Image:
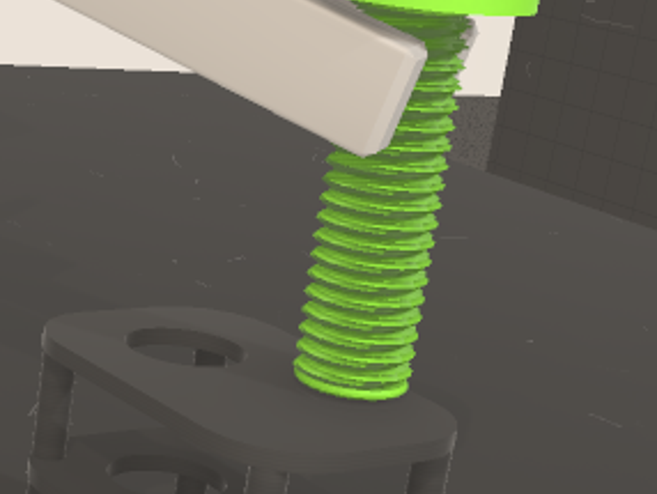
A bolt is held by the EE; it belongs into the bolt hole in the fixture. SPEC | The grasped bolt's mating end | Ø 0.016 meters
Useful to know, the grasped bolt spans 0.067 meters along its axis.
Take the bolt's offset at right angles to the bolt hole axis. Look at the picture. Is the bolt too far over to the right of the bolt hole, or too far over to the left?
right
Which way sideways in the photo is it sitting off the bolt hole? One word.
right
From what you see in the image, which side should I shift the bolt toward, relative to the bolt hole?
The left
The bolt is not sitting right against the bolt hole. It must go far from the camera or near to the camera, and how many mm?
Far from the camera, by 8 mm.
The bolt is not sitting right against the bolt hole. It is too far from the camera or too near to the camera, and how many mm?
Too near to the camera, by 8 mm.
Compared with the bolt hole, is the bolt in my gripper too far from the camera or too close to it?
It's too close to the camera.
